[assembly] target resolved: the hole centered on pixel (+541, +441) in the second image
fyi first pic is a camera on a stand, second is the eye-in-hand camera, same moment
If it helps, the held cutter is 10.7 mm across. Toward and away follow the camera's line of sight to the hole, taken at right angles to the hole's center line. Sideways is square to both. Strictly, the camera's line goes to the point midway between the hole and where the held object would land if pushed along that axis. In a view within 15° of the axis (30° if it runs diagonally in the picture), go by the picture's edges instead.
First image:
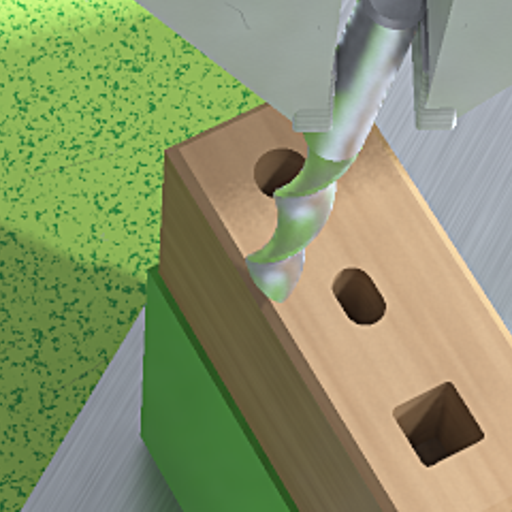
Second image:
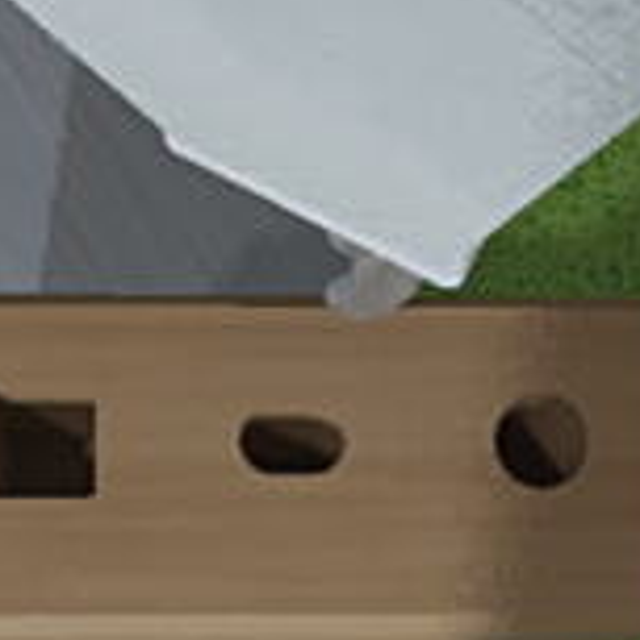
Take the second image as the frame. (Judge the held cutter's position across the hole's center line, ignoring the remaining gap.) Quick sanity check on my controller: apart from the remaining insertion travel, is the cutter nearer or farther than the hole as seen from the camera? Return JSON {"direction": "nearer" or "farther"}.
{"direction": "farther"}

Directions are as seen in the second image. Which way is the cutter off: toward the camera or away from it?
Away from the camera, 3 mm.

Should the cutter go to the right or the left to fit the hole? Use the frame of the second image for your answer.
It should go to the right.

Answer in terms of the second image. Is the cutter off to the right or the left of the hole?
It's off to the left.

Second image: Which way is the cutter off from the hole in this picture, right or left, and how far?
Left, 25 mm

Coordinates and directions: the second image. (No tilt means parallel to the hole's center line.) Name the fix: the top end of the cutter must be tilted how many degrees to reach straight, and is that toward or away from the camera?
8 degrees away from the camera

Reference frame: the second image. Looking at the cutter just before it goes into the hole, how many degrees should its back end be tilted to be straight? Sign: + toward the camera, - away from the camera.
-8°

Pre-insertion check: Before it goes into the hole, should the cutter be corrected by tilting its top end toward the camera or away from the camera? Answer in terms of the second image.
Its top end should be tilted 8° away from the camera.
